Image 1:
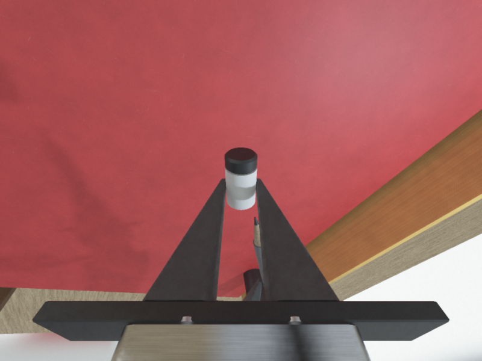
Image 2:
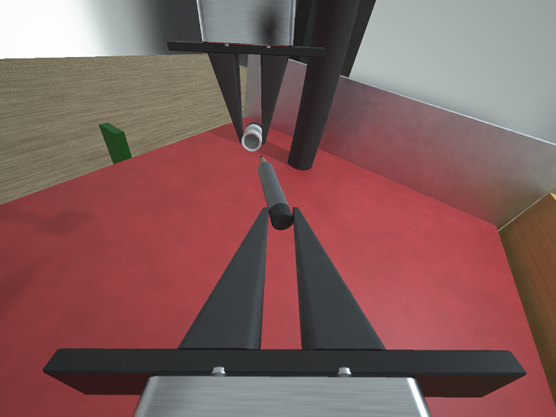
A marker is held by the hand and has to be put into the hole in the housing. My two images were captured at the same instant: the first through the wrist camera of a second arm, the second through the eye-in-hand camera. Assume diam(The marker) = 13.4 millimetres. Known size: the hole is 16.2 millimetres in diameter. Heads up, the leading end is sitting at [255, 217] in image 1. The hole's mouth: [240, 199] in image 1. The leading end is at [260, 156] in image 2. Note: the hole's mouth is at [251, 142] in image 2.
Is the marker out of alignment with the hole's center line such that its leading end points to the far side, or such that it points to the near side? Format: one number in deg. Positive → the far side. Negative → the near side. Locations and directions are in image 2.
+5
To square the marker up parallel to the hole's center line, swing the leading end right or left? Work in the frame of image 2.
Right
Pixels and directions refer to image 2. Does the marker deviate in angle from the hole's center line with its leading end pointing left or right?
Left
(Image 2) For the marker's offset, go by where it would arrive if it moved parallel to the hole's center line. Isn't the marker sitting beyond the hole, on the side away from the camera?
Yes
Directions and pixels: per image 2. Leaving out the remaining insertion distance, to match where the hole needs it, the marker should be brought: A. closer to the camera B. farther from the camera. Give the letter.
A
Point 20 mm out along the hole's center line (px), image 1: [240, 219]
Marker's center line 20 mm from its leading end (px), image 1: [258, 233]
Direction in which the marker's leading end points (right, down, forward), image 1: [-0.19, -0.83, -0.53]
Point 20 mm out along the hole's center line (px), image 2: [249, 149]
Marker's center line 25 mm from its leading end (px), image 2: [264, 166]
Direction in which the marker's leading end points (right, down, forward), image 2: [-0.19, -0.56, 0.81]
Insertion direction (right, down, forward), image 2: [0.01, -0.60, 0.80]
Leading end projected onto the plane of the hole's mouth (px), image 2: [262, 147]
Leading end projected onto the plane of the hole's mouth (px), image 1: [256, 195]
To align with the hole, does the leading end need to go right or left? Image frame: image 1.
Left
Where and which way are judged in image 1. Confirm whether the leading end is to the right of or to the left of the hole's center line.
Right
